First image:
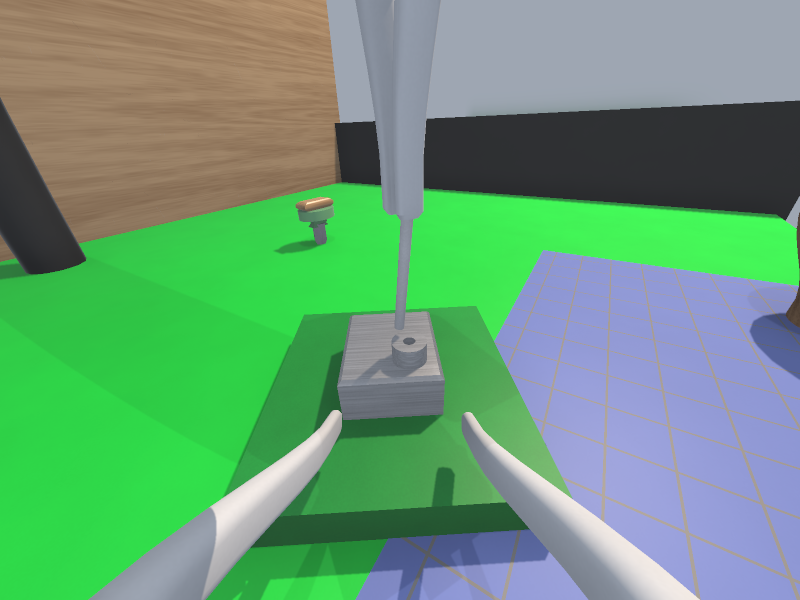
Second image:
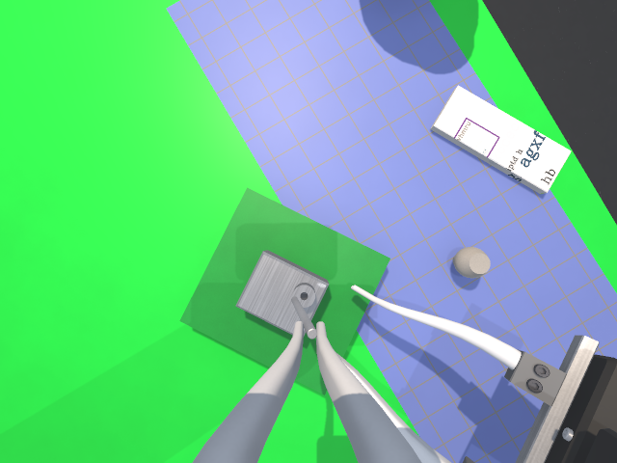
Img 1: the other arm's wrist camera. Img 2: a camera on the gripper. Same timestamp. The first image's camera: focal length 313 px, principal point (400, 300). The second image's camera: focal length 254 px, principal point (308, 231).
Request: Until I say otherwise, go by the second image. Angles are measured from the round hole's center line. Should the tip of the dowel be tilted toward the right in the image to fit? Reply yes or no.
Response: yes
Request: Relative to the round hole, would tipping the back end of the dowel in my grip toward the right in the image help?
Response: No
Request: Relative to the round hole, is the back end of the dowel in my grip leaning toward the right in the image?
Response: Yes
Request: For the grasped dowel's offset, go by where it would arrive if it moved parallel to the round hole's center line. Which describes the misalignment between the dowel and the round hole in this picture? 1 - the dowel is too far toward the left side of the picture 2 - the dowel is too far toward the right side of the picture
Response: 1
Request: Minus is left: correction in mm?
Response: 6.2 mm
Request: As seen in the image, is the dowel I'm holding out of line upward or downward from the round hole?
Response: downward
